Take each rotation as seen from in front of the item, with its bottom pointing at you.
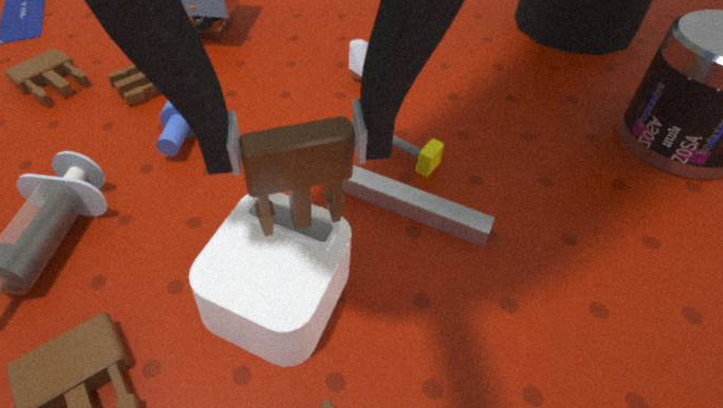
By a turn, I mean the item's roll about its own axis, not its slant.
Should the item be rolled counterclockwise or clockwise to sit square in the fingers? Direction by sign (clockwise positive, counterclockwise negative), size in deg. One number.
-9
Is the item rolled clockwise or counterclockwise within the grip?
Clockwise
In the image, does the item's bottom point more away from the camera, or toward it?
Away
